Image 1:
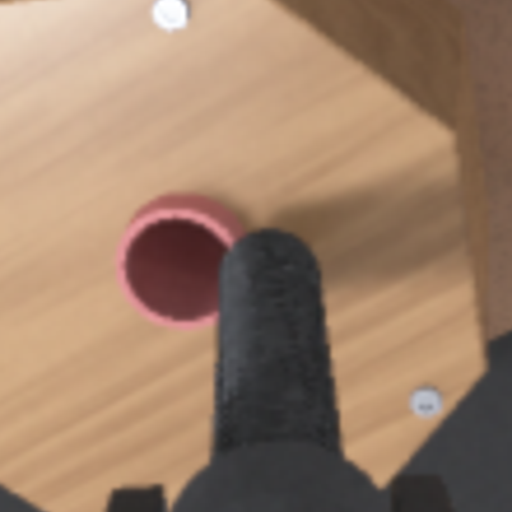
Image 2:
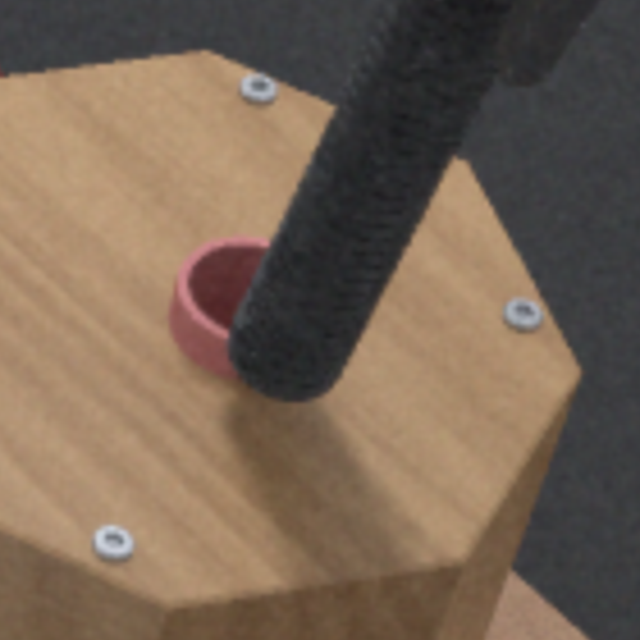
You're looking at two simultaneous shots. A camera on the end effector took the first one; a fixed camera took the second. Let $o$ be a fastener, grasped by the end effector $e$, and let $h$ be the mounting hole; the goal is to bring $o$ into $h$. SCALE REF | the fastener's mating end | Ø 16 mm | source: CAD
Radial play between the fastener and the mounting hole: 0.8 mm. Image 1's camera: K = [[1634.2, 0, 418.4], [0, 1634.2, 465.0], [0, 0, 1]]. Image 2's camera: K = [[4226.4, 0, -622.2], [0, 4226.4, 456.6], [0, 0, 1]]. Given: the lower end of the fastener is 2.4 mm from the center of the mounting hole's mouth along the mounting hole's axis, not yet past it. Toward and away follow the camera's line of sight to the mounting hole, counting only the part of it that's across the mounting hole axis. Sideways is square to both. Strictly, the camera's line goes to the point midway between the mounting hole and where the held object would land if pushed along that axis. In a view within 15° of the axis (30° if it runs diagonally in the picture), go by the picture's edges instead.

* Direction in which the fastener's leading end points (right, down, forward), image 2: [-0.11, 0.55, 0.83]
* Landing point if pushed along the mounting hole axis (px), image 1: (271, 269)
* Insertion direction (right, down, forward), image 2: [-0.03, 0.66, 0.75]
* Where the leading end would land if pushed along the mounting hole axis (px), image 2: (279, 369)
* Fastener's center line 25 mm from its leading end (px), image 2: (338, 243)
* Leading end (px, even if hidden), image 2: (282, 356)
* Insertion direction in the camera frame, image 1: [0.04, -0.49, 0.87]
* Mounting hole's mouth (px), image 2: (253, 290)
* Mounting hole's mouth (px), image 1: (180, 270)
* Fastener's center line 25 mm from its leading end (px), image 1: (272, 333)

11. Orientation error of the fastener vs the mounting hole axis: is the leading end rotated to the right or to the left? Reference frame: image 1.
Left

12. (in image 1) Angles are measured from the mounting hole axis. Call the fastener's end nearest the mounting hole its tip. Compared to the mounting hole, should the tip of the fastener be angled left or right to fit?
Right.

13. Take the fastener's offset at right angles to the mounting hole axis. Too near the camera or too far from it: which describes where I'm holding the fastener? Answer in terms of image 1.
Too near the camera.
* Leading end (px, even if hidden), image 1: (270, 275)

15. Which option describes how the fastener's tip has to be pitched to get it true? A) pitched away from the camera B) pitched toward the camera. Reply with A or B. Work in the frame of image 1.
B

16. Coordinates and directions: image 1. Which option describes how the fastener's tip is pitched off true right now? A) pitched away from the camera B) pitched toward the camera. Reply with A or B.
A
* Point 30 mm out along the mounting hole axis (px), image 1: (144, 353)
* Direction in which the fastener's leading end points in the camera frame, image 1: [-0.09, -0.43, 0.90]

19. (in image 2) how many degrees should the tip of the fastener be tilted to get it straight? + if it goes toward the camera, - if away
+6°

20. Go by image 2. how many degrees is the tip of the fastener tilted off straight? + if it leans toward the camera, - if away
-6°

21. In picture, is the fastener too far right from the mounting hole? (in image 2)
Yes
